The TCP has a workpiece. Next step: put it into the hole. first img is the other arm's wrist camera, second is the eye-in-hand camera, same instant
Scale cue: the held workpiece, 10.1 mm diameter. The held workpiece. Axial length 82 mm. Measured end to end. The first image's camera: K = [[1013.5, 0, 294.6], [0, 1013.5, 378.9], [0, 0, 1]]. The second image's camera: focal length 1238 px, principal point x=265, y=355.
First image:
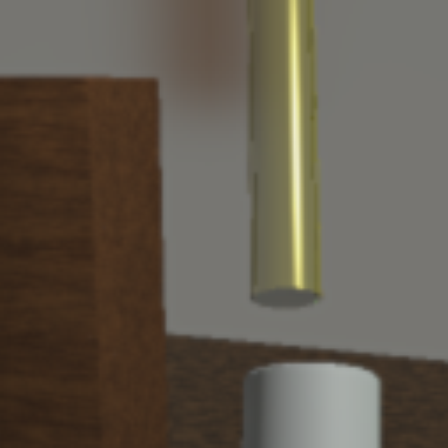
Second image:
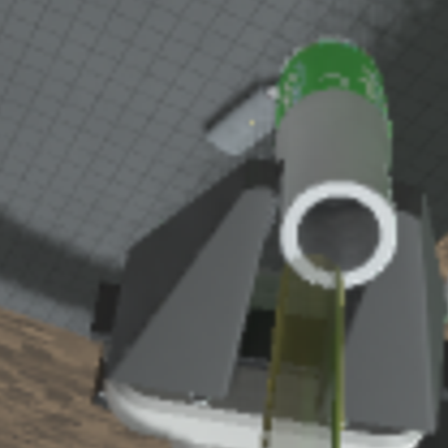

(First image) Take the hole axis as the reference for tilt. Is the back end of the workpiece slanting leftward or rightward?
It slants leftward.

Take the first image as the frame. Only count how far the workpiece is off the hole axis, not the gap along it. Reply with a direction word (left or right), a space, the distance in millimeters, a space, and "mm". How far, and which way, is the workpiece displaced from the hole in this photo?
left 3.8 mm

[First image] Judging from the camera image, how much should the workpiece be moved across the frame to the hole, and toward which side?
3.8 mm toward the right

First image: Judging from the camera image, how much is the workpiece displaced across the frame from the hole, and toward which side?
3.8 mm toward the left

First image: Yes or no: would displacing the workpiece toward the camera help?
No

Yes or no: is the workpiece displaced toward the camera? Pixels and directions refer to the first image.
Yes
